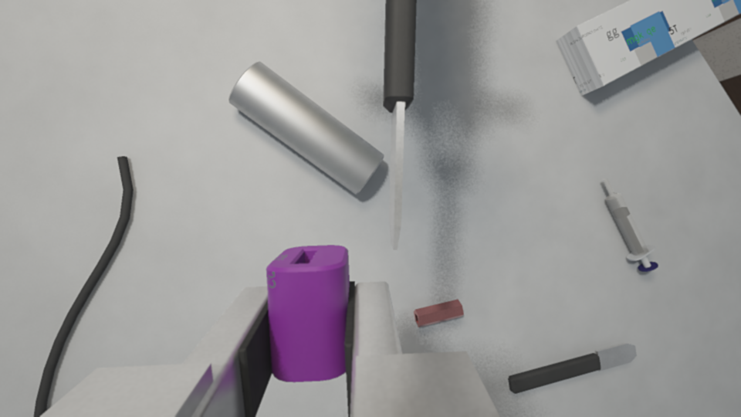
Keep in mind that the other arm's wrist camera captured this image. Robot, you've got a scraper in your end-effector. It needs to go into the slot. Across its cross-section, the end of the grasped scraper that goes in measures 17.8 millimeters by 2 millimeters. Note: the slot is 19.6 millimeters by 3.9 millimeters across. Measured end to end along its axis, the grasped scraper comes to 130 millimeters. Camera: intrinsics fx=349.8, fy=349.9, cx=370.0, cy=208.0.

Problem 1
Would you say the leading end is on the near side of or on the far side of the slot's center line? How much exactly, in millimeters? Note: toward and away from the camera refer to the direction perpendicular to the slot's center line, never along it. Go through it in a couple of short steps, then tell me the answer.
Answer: Leading end at x=393, y=247, slot at x=305, y=255
Gap along the axis ≈ 0.6 mm
Pushed straight in, it lands at x=393, y=249
Its miss has a component of 1.8 px to the far side
Scale that way ≈ 0.68 px/mm
Offset = 1.8 / 0.68 = 2.6 mm
Answer: far side, 2.6 mm
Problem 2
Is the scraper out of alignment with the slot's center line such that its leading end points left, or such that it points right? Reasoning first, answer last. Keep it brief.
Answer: Leading end at x=393, y=247
50 mm back along its center line: x=398, y=76
If it were straight, that would be at x=388, y=75
The difference has a component of 9.8 px right
At about 3.44 px/mm, that's 9.8 / 3.44 = 2.8 mm
Its back end leans asin(2.8 / 50) = 3° that way, so its leading end points left
Answer: left
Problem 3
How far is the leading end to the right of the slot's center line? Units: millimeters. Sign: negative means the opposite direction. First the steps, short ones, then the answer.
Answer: Leading end at x=393, y=247, slot at x=305, y=255
Gap along the axis ≈ 0.6 mm
Pushed straight in, it lands at x=393, y=249
Its miss has a component of 88.3 px right
Scale that way ≈ 3.42 px/mm
Offset = 88.3 / 3.42 = 25.8 mm
Answer: 25.8
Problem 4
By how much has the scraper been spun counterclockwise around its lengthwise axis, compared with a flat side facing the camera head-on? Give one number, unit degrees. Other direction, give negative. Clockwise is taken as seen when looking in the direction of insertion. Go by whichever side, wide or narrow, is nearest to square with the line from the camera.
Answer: 6
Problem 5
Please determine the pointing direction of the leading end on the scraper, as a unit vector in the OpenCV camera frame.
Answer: [-0.02, 1.00, 0.06]
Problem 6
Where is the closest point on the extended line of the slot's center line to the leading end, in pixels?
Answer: x=305, y=253
